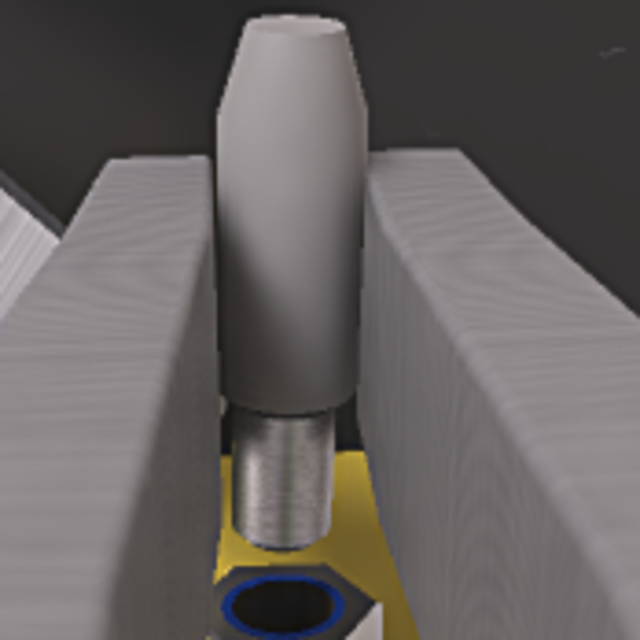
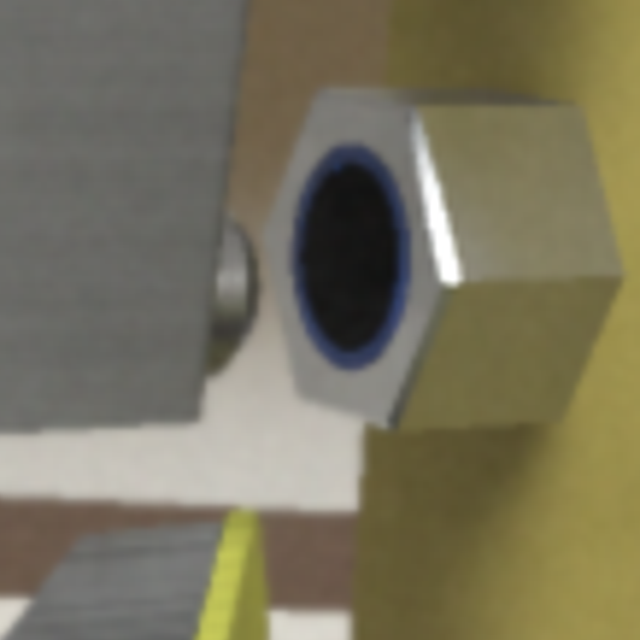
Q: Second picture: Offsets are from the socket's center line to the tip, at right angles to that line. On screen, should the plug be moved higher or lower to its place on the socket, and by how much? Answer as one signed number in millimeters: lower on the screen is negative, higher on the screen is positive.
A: +1 mm
